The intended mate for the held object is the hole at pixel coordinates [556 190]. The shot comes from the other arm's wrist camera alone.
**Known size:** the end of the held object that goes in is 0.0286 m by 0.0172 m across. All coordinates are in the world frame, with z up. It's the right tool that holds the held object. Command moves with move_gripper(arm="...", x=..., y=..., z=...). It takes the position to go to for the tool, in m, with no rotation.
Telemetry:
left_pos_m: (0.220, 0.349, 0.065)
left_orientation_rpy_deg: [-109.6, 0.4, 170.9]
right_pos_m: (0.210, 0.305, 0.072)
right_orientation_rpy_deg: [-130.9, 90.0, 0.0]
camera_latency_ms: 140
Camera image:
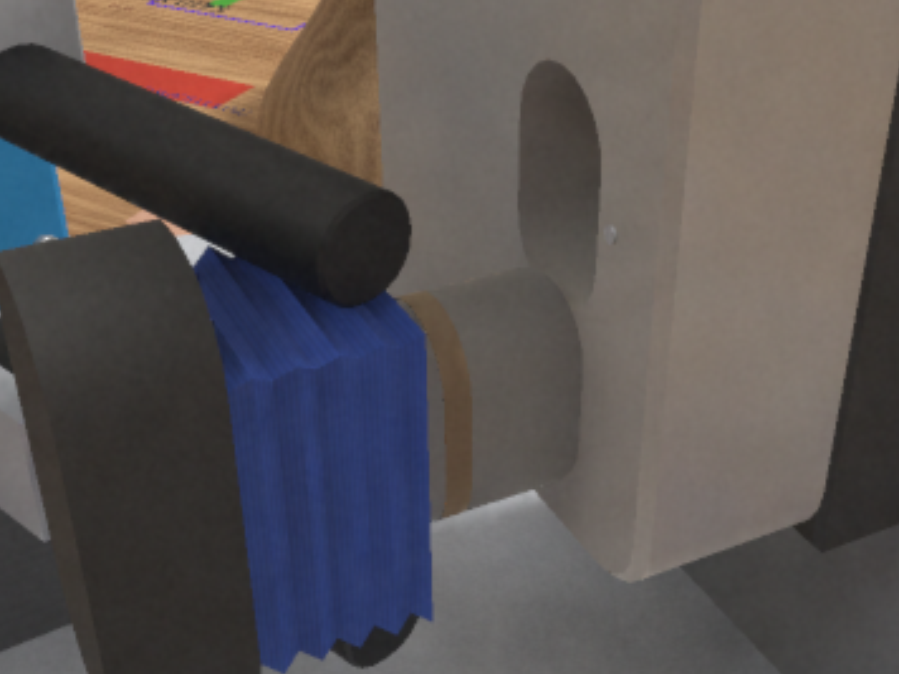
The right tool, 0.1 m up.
move_gripper(arm="right", x=0.210, y=0.305, z=0.172)
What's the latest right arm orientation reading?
[-130.9, 90.0, 0.0]
